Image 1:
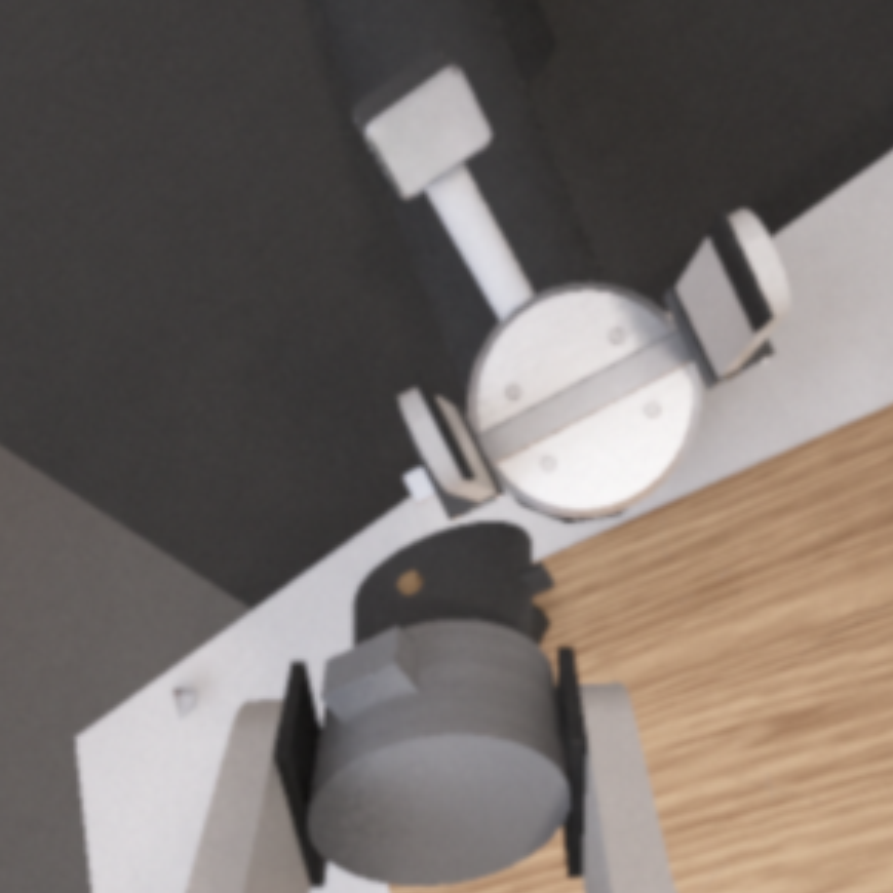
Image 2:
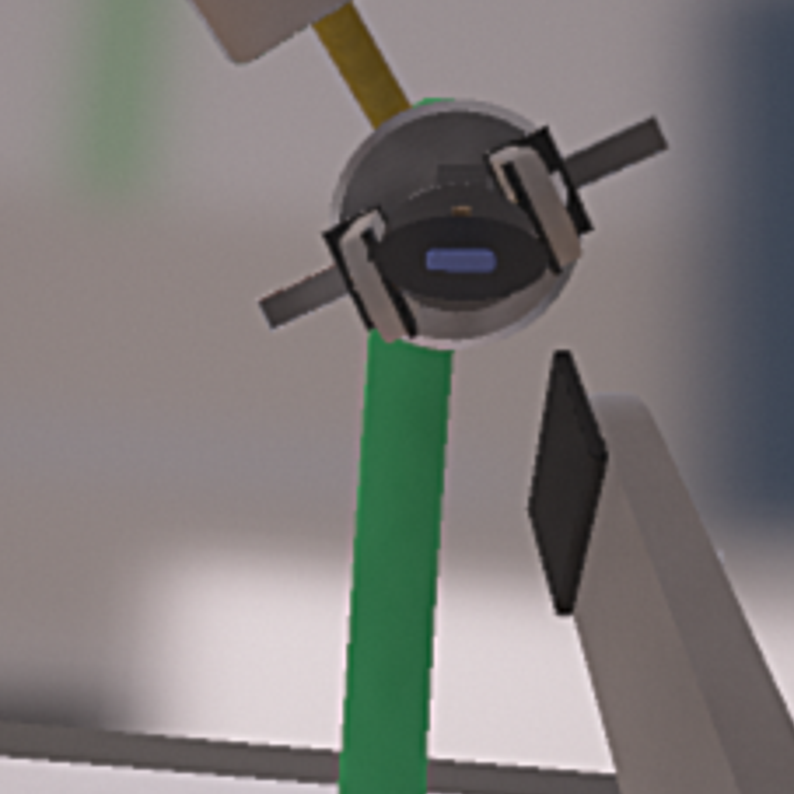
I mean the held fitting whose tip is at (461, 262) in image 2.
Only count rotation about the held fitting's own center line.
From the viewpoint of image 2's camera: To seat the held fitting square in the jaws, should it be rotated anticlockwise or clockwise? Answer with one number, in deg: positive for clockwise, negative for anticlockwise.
-27

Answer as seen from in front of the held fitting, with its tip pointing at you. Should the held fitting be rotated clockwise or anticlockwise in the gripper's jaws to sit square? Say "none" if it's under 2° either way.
Anticlockwise
